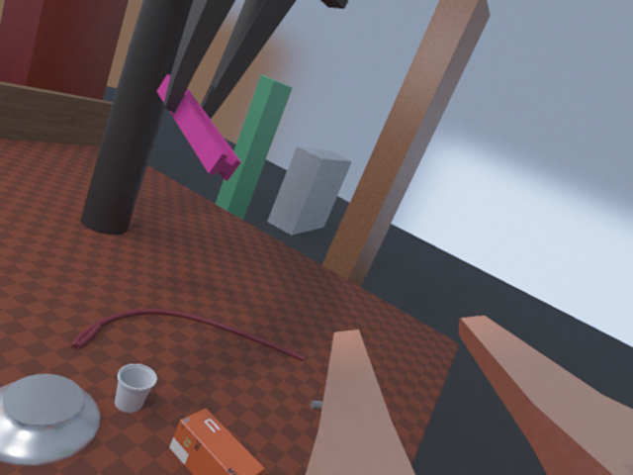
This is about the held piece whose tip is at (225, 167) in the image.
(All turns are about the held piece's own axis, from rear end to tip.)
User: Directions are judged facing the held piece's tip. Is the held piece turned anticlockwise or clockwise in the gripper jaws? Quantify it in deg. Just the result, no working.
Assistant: 1° clockwise
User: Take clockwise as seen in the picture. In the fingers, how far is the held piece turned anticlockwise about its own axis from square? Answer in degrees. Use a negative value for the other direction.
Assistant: -1
